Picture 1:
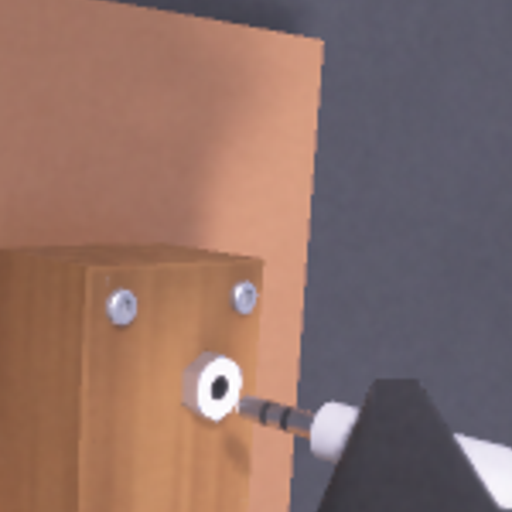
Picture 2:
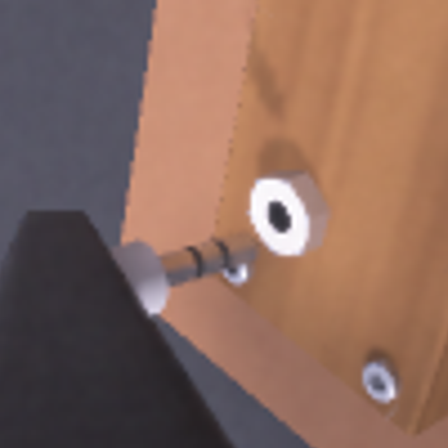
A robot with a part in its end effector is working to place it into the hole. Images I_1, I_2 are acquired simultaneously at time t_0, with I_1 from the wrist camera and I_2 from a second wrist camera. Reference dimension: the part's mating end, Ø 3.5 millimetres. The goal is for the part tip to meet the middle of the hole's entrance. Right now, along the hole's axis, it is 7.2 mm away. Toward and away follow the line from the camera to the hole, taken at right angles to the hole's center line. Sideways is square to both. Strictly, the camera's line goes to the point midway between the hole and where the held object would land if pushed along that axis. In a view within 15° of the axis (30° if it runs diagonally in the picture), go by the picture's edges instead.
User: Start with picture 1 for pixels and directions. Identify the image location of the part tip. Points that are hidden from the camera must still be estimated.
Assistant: [242, 406]

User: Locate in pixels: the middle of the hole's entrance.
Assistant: [219, 388]

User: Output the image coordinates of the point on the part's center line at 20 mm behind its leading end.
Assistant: [364, 440]

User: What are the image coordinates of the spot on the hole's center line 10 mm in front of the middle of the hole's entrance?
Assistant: [270, 401]

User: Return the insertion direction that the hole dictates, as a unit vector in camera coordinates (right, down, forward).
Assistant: [-0.80, -0.12, 0.58]

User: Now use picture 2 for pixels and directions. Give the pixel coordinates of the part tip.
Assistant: [250, 245]

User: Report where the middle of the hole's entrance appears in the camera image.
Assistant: [278, 217]

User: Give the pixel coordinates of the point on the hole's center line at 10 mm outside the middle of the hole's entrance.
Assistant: [213, 246]

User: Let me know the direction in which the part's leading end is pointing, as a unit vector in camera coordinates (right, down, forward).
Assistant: [0.86, -0.16, 0.49]

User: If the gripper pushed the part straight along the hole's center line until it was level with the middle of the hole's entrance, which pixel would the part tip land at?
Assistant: [297, 223]

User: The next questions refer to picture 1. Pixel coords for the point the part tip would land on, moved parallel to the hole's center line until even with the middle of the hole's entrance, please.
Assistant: [206, 395]

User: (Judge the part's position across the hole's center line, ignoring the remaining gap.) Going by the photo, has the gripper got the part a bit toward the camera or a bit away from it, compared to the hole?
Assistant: A bit toward the camera, 2.4 mm.

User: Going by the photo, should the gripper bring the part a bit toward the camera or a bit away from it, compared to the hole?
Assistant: A bit away from the camera, 2.4 mm.

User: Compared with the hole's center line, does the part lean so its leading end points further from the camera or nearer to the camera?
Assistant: Nearer

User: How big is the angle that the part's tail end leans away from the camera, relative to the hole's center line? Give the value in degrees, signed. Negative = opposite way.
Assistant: 6

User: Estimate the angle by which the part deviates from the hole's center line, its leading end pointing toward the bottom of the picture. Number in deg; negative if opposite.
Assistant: -1

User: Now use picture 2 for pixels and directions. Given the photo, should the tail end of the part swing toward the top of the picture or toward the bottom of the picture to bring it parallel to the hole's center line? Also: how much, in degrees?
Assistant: 6° down

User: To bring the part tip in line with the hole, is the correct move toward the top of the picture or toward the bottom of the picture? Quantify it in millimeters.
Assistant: 1.6 mm up

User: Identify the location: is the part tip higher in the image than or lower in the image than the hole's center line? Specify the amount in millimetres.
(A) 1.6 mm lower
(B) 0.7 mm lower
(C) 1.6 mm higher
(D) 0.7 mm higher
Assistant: A

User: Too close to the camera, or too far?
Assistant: Too close.

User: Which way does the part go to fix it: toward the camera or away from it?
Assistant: Away from the camera, 2.4 mm.
